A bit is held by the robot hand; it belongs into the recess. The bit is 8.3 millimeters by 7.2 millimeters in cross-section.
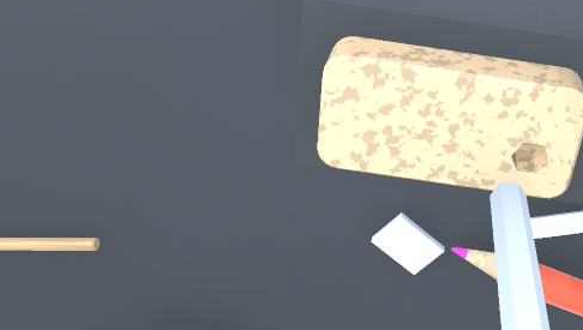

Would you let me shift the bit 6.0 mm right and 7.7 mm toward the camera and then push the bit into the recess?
No. Twist the bit 8 degrees clockwise, as seen from its rear end. Then make that move, and slide it straight in.
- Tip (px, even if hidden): [507, 194]
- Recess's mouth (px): [530, 159]
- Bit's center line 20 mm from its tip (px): [515, 251]
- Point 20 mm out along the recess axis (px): [538, 214]
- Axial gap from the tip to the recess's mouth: 1.8 mm
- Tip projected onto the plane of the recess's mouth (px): [507, 190]
